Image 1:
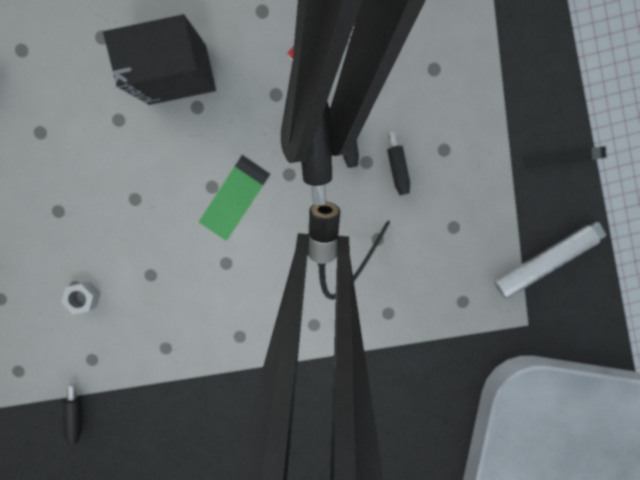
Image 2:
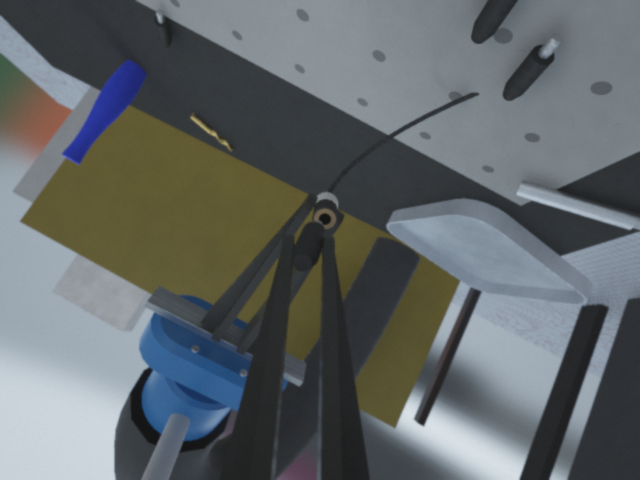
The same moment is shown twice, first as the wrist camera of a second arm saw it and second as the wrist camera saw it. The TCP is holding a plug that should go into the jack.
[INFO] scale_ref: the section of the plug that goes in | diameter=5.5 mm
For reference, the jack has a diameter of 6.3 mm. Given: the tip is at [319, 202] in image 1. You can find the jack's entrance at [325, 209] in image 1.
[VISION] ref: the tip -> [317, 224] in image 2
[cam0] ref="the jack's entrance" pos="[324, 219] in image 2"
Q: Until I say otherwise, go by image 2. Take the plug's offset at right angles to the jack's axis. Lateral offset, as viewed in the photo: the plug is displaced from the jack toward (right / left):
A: Left
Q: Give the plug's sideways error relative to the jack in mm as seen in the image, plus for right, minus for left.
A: -3 mm
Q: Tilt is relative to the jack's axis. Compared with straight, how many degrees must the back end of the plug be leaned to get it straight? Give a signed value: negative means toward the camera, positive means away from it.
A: +2°
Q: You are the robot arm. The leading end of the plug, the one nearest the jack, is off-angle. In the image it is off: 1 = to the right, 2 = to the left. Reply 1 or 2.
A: 1
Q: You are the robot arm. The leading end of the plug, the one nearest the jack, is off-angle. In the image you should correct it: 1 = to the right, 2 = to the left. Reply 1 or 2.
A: 2
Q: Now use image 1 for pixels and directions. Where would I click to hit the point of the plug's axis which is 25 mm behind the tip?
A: [315, 142]
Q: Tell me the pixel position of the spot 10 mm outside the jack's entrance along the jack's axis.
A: [326, 188]
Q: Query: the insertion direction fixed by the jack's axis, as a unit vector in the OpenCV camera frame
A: [-0.05, 0.77, 0.64]
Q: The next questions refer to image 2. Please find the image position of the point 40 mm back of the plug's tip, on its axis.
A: [303, 259]
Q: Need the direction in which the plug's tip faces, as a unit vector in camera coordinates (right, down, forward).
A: [0.11, -0.37, 0.92]
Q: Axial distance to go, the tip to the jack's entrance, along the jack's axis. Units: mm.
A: 5 mm
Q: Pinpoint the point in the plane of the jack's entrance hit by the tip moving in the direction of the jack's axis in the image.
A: [317, 221]
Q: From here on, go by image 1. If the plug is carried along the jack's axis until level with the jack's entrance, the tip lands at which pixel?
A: [318, 213]
